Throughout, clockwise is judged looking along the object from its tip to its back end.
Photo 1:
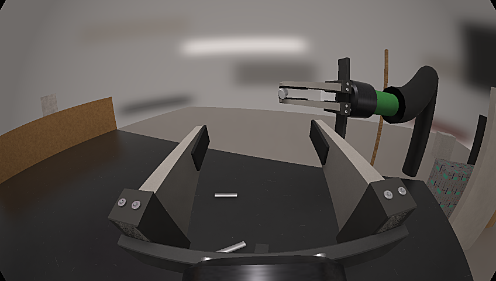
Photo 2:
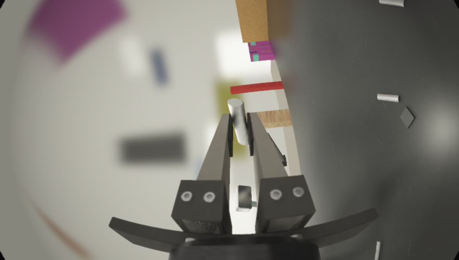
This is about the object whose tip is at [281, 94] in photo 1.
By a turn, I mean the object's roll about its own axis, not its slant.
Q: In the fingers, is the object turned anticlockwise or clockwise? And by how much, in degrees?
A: anticlockwise, 26 degrees
